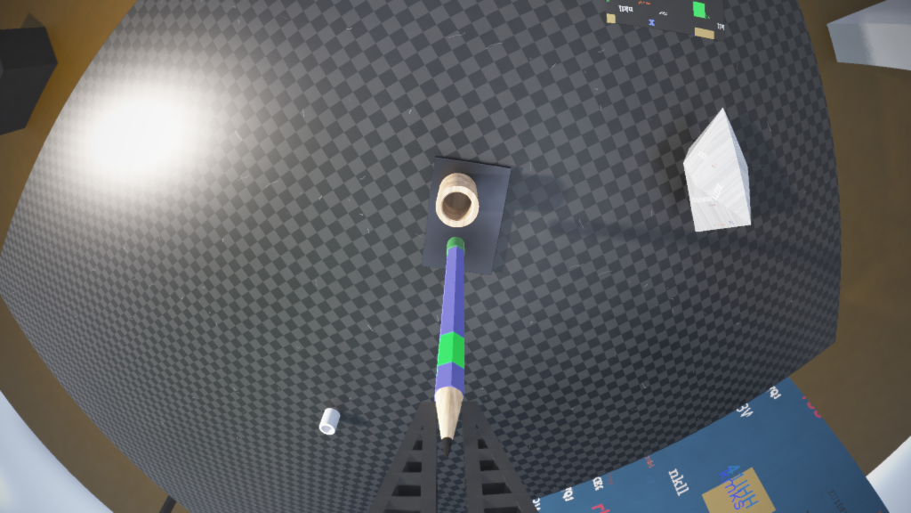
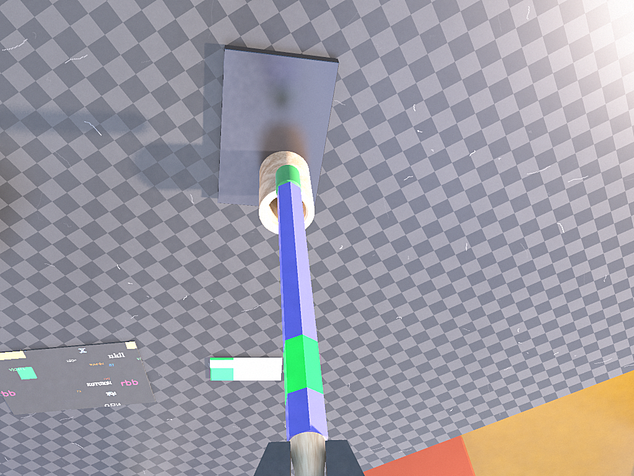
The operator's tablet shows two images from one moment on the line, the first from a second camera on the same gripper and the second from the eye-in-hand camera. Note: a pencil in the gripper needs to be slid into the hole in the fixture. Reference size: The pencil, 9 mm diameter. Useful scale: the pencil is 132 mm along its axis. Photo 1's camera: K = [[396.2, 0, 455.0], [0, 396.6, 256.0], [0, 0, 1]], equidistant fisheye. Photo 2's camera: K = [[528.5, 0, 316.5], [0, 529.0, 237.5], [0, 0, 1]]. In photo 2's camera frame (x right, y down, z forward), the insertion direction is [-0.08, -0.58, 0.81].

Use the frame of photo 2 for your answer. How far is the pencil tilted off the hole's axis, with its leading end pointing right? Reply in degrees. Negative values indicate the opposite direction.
0

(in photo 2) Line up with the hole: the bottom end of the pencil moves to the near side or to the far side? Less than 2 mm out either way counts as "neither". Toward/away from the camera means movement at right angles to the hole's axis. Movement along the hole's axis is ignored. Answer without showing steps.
far side

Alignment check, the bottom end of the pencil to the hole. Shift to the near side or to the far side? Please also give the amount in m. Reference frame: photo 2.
0.0191 m to the far side
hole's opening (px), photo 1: (457, 206)
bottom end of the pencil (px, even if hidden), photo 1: (455, 244)
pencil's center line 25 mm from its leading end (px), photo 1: (455, 264)
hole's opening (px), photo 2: (286, 212)
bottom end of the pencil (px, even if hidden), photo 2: (287, 174)
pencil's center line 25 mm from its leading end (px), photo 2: (290, 210)
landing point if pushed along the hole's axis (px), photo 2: (287, 169)
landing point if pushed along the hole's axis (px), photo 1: (456, 241)
